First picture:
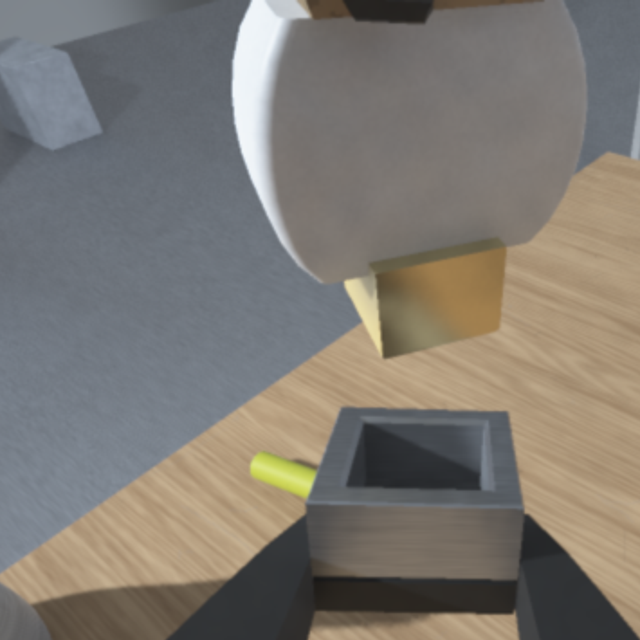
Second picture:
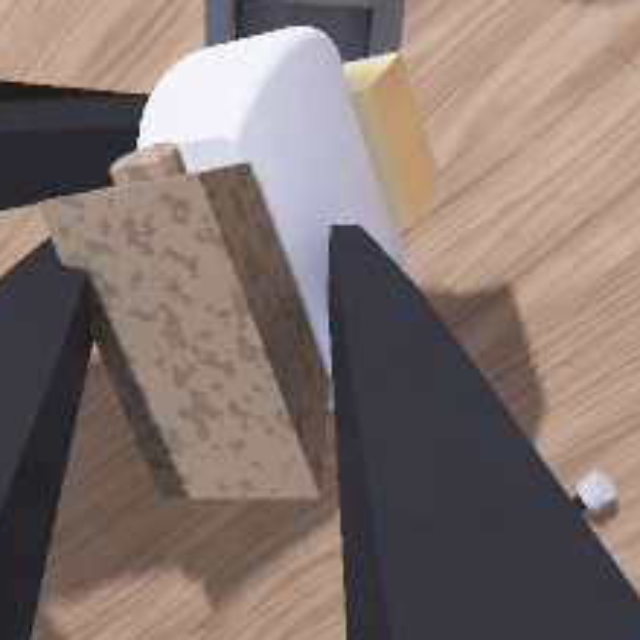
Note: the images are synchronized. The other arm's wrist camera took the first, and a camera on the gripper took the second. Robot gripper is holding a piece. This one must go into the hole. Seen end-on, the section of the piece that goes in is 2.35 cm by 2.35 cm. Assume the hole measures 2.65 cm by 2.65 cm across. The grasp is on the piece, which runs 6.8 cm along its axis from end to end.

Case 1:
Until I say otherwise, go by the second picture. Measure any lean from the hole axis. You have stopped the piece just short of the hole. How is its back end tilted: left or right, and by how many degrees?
Left, 19°

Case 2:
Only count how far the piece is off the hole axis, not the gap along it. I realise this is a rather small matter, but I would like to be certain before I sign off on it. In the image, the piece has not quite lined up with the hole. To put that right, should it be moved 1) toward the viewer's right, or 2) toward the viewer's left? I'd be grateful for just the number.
2

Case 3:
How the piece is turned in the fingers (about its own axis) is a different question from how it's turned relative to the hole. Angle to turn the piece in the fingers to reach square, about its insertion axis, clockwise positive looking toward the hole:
+23°

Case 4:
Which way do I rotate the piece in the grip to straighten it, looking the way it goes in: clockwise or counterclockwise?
clockwise

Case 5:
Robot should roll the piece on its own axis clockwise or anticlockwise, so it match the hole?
clockwise

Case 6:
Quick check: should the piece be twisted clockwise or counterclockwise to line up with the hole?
clockwise
